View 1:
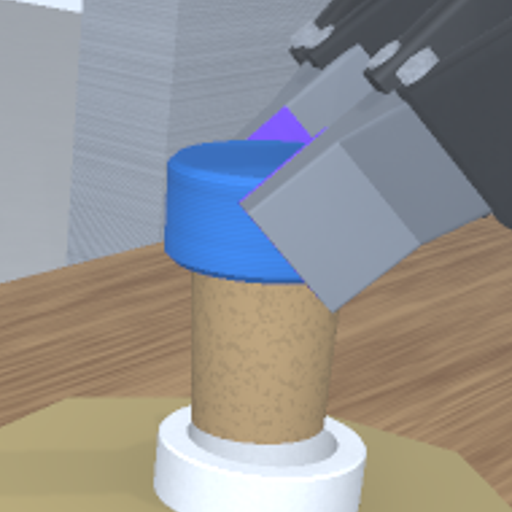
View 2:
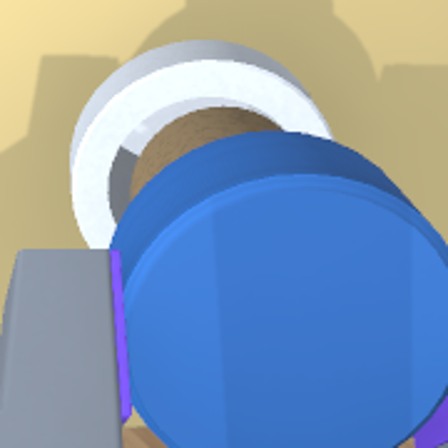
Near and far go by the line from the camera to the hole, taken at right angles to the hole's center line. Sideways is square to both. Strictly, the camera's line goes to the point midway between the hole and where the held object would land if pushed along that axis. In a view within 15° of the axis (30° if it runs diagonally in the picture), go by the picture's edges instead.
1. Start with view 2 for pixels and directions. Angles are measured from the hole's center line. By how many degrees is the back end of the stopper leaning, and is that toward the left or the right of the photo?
2.4°, toward the right.
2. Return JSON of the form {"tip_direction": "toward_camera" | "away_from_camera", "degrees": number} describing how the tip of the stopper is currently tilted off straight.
{"tip_direction": "away_from_camera", "degrees": 1.6}
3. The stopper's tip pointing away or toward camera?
away
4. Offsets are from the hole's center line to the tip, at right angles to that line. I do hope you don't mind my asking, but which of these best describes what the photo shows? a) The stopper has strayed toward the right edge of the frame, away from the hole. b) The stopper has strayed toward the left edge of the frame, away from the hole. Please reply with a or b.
a
